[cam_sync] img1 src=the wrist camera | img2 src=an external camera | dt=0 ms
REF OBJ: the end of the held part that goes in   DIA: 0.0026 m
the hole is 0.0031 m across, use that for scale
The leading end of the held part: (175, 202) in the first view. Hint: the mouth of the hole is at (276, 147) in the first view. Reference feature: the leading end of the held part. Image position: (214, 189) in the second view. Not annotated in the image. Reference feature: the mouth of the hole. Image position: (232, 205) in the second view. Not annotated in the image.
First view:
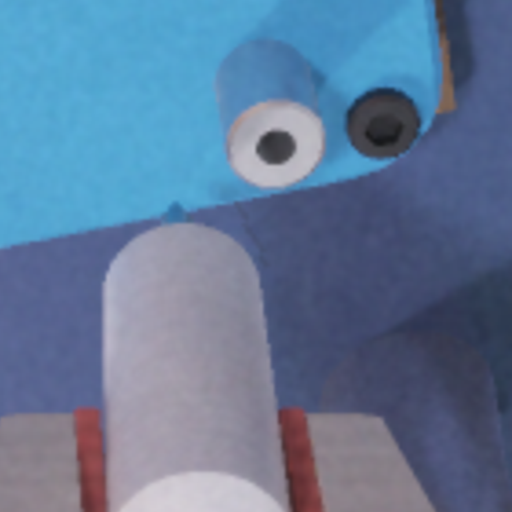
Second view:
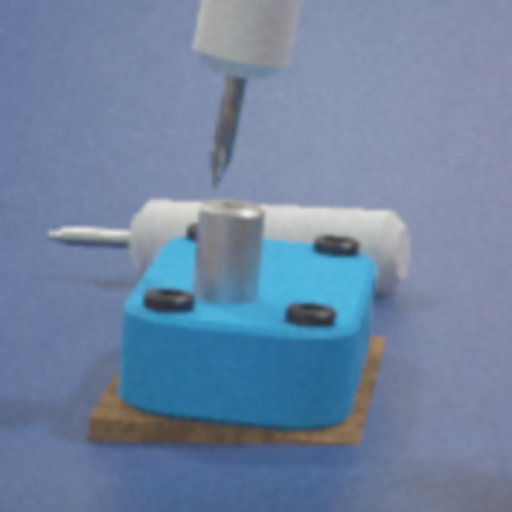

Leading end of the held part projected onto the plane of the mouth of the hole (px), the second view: (214, 190)
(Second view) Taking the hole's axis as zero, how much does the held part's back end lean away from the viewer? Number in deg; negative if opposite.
0.7
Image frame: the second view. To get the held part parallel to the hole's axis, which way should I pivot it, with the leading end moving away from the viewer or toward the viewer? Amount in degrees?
0.7° away
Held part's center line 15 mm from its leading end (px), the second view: (238, 67)
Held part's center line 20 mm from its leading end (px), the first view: (183, 317)
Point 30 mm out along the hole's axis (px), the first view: (321, 360)
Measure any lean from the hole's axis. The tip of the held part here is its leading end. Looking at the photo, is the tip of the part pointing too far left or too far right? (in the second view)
It's pointing too far left.
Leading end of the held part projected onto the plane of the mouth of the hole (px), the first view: (175, 201)
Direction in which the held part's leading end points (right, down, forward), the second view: [-0.18, 0.95, 0.26]
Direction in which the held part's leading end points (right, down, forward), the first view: [0.04, -0.51, 0.86]
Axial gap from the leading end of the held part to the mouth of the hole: 0.2 mm
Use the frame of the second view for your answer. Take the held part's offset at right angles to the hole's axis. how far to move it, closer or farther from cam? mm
closer, 8.8 mm
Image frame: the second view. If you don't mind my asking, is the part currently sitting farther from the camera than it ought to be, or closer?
farther
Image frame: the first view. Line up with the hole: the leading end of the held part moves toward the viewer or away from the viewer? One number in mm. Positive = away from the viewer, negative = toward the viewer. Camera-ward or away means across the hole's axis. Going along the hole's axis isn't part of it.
-3.1
